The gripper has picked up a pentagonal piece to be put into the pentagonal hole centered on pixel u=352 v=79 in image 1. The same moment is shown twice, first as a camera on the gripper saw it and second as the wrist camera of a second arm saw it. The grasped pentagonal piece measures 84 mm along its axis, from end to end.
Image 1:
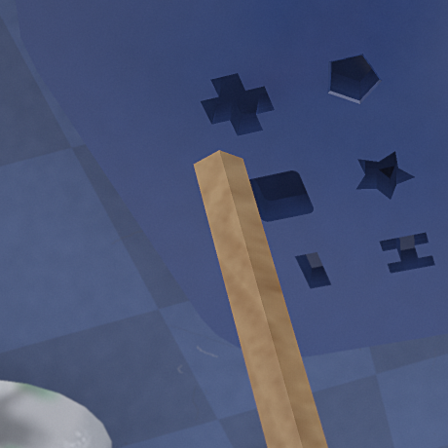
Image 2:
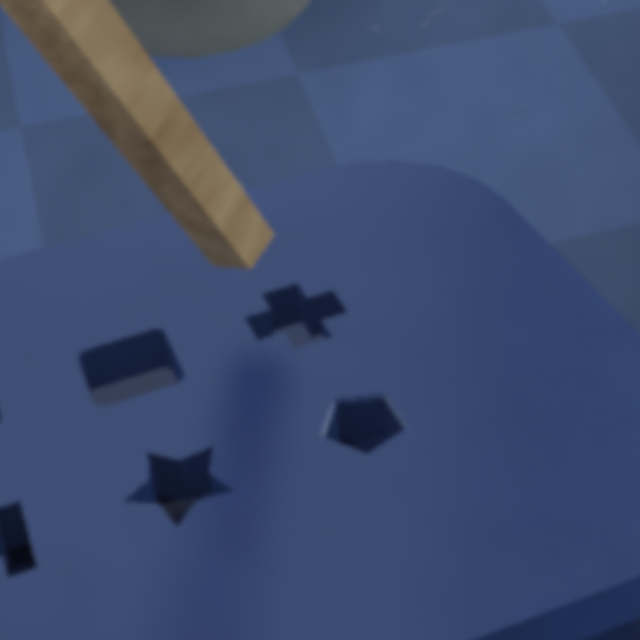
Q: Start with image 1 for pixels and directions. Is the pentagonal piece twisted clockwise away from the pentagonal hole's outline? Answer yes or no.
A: No
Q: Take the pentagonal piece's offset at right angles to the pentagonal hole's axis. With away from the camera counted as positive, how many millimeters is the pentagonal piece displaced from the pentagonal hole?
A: 14 mm
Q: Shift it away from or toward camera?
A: Toward
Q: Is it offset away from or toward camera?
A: Away
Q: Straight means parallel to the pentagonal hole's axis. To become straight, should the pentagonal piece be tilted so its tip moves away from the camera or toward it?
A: It should be tilted so its tip moves away from the camera.
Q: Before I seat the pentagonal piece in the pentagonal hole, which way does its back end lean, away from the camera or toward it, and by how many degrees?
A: Away from the camera, by 15 degrees.
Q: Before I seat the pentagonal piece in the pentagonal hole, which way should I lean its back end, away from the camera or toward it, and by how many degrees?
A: Toward the camera, by 15 degrees.
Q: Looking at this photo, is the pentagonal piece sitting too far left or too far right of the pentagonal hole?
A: It's sitting too far left.
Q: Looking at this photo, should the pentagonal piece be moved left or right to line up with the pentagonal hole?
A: It should be moved right.
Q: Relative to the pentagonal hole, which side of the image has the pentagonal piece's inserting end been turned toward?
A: Left
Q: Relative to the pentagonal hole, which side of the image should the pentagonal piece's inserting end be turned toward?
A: Right
